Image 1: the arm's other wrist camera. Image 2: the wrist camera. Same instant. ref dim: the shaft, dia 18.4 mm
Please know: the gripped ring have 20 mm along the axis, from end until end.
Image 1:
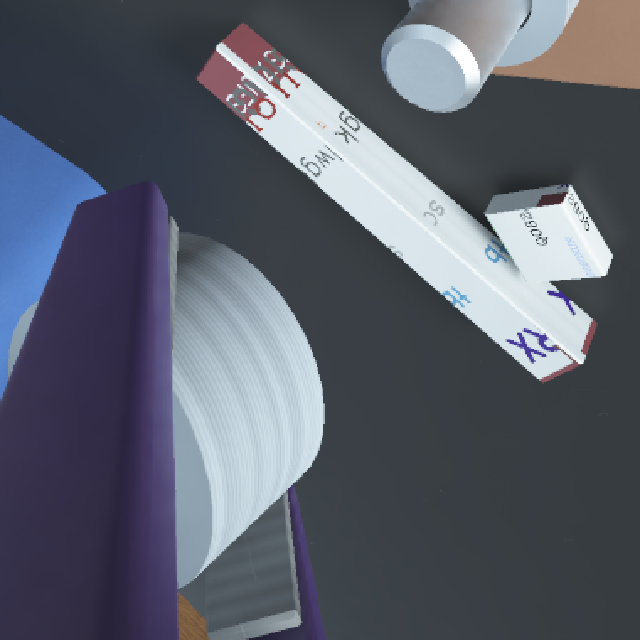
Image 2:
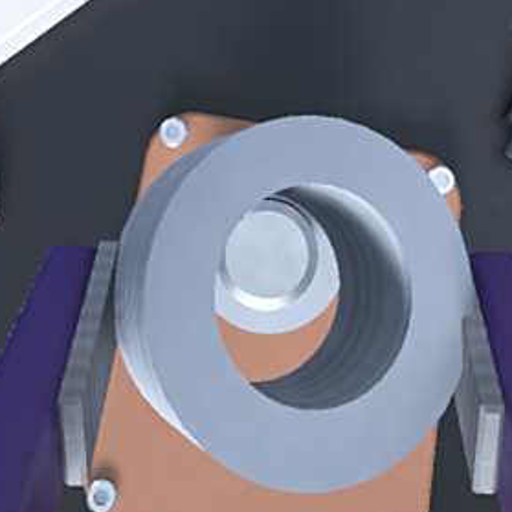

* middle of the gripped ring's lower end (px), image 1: [216, 358]
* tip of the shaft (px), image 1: [425, 74]
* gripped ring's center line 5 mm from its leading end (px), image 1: [189, 377]
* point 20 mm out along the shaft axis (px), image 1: [378, 137]
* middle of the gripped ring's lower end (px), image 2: [256, 284]
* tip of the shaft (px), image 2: [266, 254]
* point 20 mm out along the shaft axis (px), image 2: [264, 260]
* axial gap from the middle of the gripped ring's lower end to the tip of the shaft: 69.2 mm
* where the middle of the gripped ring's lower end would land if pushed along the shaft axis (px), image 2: [266, 254]
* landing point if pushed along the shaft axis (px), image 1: [425, 74]
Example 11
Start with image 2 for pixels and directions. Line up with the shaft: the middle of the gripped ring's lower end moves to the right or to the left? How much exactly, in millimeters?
right, 0.1 mm
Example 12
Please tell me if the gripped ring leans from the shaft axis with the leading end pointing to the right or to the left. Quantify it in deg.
left, 18°
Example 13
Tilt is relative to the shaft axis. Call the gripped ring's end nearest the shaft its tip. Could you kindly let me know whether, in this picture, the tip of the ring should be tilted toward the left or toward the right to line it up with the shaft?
The tip should be tilted toward the right.
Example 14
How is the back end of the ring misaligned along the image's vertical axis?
Tilted up
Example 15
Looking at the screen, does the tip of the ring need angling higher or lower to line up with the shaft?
Higher
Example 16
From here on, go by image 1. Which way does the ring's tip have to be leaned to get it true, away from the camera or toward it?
Toward
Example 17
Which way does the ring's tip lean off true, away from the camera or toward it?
Away
